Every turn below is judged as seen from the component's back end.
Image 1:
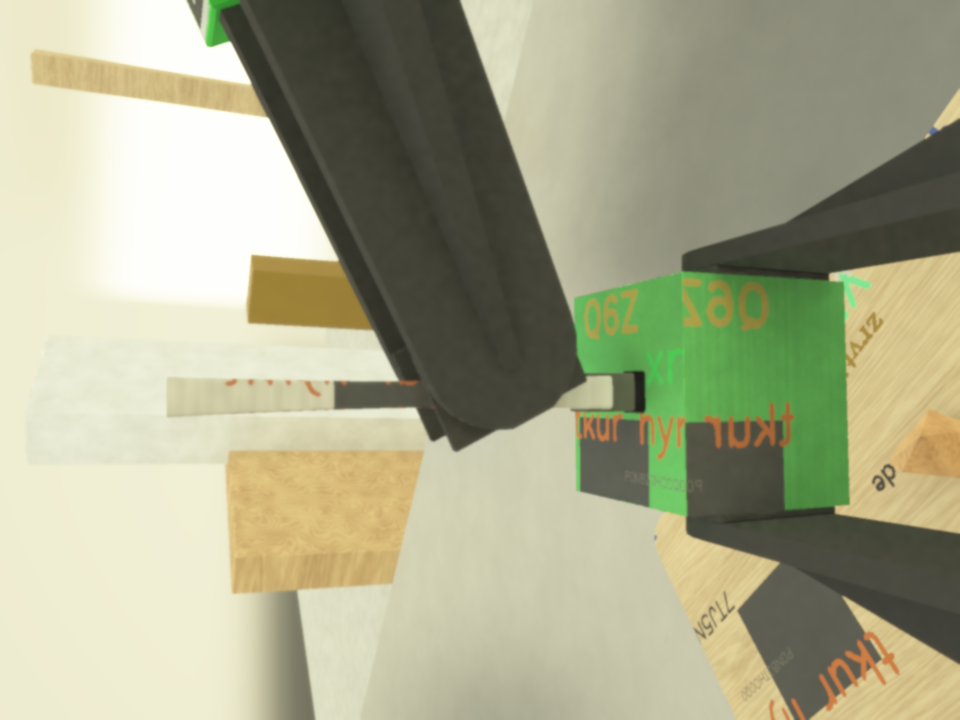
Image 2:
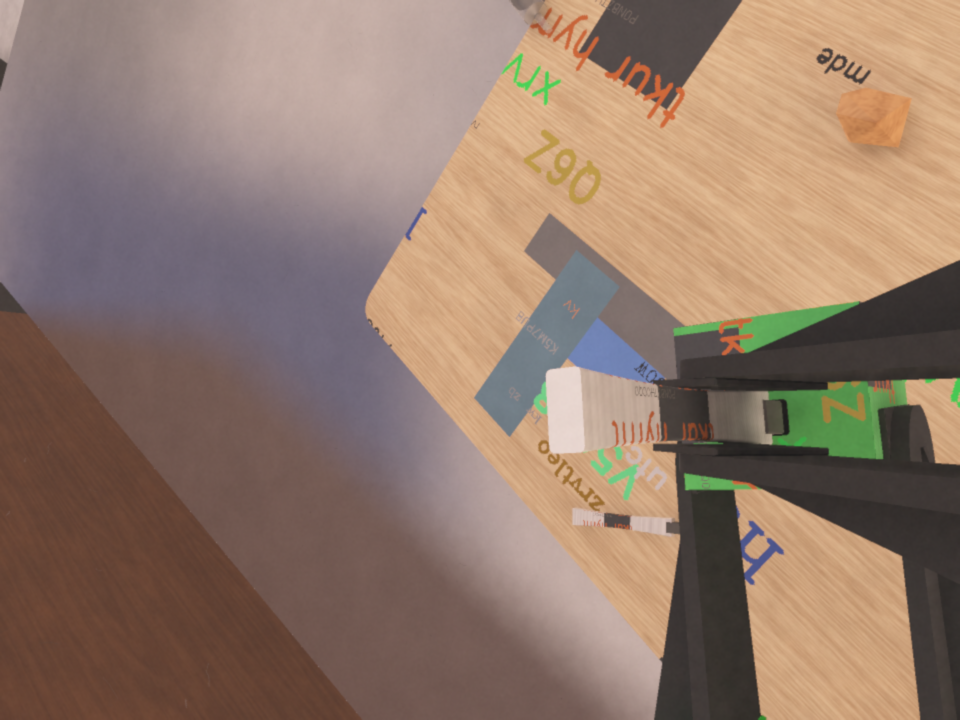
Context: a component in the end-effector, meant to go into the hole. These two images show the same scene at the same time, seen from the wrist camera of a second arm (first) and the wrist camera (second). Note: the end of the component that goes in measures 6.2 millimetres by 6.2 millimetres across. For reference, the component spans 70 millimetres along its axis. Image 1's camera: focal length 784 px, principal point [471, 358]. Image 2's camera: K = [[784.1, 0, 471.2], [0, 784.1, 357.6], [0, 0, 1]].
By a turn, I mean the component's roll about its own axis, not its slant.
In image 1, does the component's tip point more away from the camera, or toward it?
away

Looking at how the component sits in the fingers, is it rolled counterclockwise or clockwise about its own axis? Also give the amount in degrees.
counterclockwise, 4.8 deg
